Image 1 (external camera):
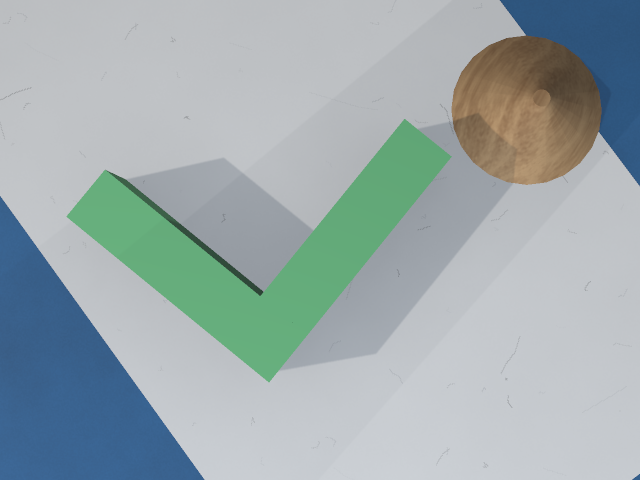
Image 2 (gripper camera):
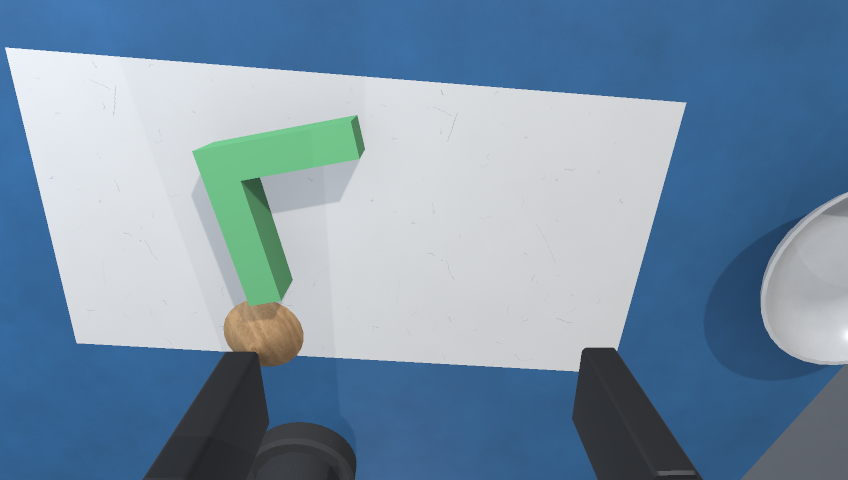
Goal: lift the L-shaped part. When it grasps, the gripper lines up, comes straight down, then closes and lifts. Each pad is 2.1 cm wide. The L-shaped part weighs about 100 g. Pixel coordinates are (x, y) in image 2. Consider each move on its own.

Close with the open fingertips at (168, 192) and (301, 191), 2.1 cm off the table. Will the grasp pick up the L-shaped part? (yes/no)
yes

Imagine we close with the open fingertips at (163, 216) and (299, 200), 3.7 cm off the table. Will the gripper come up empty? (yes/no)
yes

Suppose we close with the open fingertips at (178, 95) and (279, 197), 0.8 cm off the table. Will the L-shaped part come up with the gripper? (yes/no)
yes

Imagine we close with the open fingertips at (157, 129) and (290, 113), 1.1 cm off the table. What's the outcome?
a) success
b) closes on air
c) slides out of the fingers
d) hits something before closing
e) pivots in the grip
d

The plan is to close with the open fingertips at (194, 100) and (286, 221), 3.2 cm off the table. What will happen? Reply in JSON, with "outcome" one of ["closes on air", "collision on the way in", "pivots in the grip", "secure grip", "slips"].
{"outcome": "closes on air"}

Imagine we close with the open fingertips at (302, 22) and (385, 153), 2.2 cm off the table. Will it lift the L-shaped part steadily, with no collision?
No.
